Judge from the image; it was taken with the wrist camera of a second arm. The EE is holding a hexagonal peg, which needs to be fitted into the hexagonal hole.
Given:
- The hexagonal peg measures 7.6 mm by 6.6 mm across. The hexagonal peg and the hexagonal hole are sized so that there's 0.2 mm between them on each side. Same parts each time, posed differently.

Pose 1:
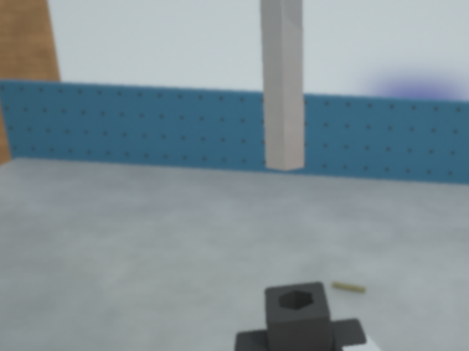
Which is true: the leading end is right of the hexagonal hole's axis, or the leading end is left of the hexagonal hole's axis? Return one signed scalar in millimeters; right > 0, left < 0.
+0.5
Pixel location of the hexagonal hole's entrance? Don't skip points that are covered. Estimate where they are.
(295, 299)
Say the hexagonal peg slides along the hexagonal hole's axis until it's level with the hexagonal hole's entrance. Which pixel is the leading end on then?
(298, 305)

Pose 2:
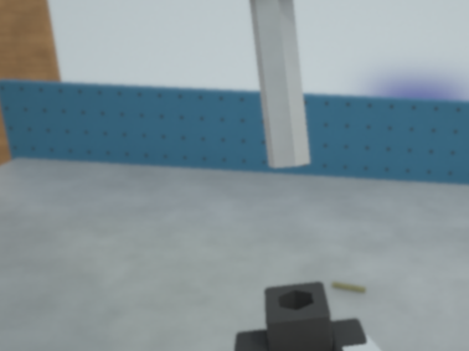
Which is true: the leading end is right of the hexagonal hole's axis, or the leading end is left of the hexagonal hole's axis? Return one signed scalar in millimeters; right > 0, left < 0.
+1.2
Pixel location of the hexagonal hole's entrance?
(295, 299)
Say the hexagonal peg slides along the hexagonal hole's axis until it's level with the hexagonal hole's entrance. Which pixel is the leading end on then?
(301, 299)

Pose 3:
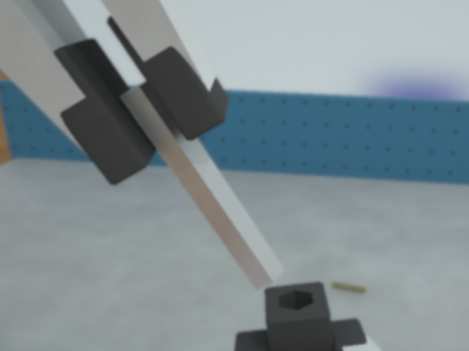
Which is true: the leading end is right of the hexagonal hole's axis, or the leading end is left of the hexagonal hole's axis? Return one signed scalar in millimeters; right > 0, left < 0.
-5.0
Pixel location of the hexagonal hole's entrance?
(295, 299)
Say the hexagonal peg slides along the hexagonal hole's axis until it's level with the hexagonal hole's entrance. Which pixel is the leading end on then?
(271, 305)

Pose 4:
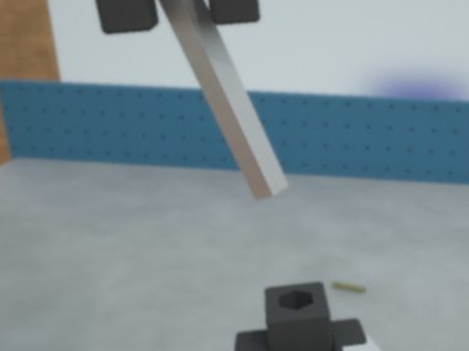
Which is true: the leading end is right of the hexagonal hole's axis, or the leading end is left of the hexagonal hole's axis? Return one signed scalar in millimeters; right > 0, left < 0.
-2.6
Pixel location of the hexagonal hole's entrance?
(295, 299)
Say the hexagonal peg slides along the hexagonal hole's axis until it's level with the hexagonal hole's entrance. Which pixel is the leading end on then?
(282, 298)

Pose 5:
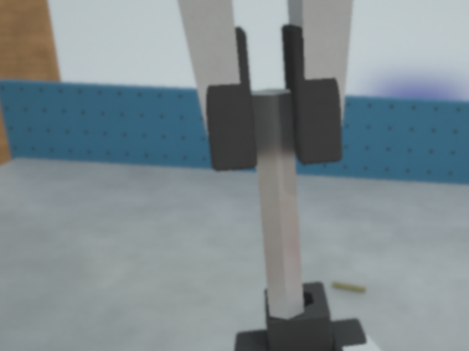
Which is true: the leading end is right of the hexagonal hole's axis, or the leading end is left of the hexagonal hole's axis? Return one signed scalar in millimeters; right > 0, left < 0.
-2.1
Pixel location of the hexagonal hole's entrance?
(295, 299)
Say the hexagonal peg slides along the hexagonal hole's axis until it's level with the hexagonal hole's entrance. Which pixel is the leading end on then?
(286, 310)
